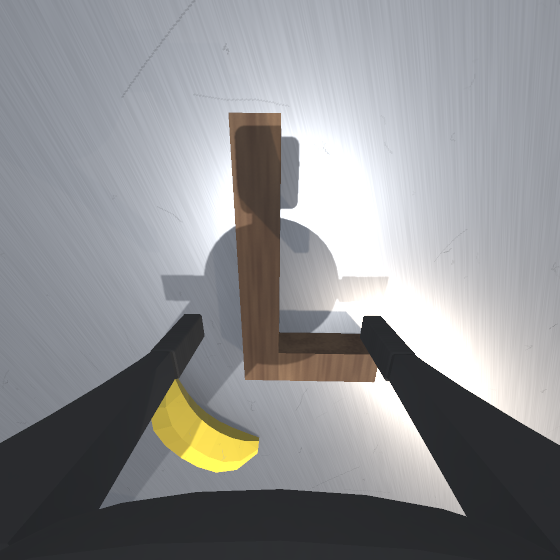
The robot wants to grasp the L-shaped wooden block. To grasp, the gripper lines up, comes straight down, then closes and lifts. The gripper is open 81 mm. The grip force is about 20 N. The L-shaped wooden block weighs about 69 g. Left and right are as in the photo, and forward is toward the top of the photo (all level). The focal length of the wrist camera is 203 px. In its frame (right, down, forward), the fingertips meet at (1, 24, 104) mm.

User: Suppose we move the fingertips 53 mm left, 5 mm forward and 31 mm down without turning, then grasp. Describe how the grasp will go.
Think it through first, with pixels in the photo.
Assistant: Open fingertips: (139, 292) and (262, 293)
Their height above the table: 9 mm
Way in: a finger hits the L-shaped wooden block at (262, 312).
Answer: A finger hits the L-shaped wooden block on the way in.
